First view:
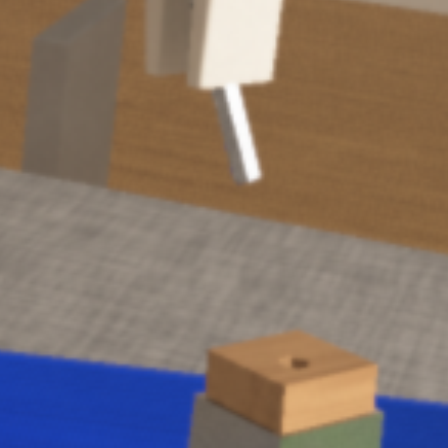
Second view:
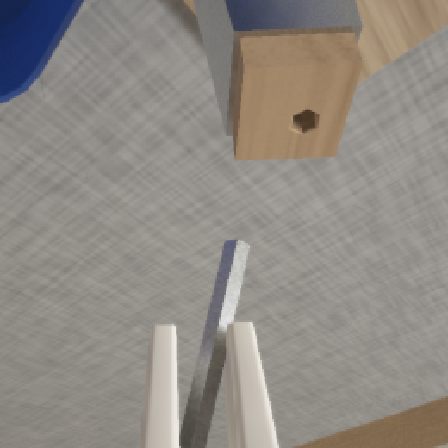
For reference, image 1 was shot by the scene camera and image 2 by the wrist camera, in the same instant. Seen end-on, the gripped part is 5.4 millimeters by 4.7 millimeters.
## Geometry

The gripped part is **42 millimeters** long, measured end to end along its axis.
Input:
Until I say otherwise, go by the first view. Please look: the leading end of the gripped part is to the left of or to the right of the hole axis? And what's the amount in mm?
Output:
left, 11.6 mm
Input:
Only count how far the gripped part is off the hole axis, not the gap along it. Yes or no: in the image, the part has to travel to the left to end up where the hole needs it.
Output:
No
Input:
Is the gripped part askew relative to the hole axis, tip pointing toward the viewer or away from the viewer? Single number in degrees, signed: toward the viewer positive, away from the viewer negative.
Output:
+4.4
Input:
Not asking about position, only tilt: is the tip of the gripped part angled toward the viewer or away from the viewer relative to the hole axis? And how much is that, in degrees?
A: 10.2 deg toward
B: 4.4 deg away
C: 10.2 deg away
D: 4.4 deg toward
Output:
D
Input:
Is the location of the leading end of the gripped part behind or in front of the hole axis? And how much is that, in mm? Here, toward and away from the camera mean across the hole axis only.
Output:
behind, 12.5 mm
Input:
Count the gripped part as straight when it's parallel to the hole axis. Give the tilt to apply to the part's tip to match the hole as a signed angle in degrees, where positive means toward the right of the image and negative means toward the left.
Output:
-17.6°
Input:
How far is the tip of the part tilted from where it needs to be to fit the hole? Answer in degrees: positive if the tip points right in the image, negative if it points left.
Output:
+17.6°
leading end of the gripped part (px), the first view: (247, 180)
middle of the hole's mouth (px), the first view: (294, 362)
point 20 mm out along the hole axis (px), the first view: (302, 263)
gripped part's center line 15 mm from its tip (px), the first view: (228, 106)
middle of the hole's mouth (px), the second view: (304, 122)
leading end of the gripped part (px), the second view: (237, 244)
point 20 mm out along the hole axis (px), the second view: (318, 191)
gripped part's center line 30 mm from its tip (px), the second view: (203, 395)
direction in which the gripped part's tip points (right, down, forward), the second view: [0.23, -0.93, 0.29]
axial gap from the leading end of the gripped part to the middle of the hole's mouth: 32.3 mm
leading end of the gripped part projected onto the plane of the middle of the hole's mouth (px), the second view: (225, 126)
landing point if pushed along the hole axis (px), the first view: (237, 336)
